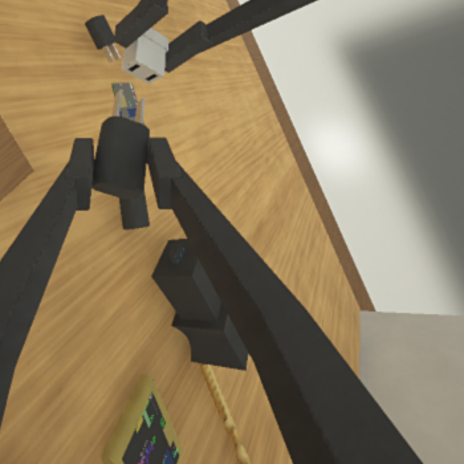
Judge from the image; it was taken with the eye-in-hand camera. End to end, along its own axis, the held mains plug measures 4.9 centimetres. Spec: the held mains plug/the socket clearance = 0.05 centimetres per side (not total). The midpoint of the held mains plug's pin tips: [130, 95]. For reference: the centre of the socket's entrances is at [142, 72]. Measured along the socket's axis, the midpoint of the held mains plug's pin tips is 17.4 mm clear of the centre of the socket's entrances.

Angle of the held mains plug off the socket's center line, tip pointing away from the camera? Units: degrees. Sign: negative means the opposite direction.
1.4
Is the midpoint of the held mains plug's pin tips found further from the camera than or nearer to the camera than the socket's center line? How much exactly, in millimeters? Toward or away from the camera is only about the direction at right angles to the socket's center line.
Nearer, 3.2 mm
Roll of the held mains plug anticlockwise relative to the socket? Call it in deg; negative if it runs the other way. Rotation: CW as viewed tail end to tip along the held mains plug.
13.5
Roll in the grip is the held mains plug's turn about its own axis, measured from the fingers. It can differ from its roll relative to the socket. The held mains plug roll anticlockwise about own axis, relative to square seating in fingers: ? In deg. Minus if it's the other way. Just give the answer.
-22.9
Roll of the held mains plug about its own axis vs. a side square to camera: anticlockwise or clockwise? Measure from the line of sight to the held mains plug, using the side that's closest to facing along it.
Clockwise
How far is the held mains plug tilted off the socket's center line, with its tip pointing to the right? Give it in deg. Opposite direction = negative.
1.7
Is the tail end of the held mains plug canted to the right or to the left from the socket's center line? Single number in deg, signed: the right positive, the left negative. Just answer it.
-1.7
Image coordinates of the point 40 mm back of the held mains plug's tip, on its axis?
[119, 171]
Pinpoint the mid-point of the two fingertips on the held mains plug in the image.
[120, 151]
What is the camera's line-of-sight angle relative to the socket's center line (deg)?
55.9 degrees
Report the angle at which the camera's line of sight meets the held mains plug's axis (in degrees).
58.7 degrees
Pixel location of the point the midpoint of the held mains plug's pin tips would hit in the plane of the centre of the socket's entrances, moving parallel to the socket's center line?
[133, 68]
